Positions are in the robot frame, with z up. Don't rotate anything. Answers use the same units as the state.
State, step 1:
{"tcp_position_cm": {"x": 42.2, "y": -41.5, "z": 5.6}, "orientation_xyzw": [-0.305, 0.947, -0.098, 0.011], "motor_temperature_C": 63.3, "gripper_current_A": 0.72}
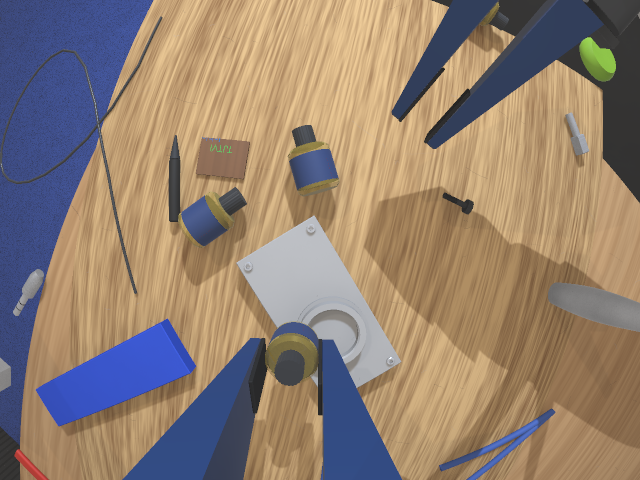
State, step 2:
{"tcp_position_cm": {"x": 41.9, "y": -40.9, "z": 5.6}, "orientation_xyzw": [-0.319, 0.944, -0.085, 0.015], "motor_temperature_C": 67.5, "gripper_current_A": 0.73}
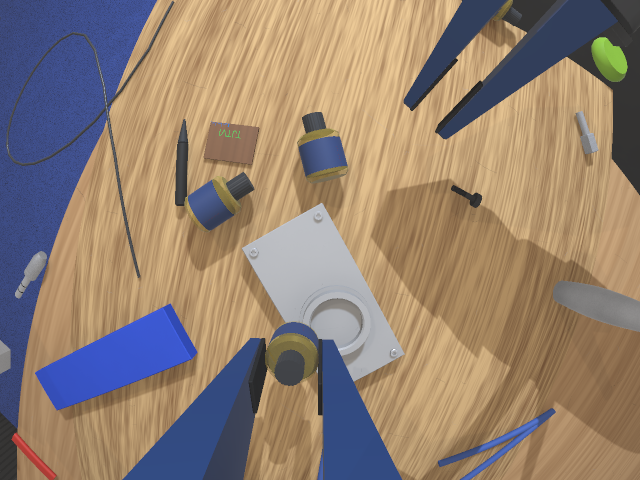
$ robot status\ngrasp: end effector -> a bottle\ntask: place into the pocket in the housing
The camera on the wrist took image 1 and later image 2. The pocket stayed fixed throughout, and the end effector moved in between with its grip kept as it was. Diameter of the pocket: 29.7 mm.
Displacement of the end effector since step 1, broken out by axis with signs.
{"x": -0.3, "y": 0.6, "z": 0.0}
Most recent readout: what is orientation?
[-0.319, 0.944, -0.085, 0.015]
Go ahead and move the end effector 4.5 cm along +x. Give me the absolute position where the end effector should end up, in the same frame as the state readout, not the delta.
{"x": 46.4, "y": -40.9, "z": 5.6}
